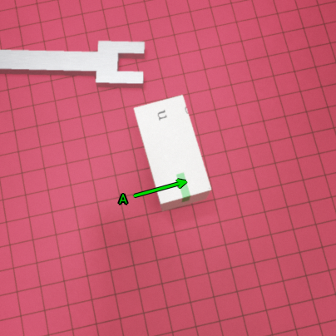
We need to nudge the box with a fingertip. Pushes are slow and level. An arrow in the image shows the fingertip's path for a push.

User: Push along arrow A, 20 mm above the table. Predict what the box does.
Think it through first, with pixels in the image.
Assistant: The push goes from (134, 195) to (185, 181).
In the image, it goes mostly right.
The center of mass is at (171, 155).
The push's line passes below the center of mass.
Pushing right, below the center of mass, turns it counterclockwise.
Answer: It slides, and turns counterclockwise by about 35° (seen from above).
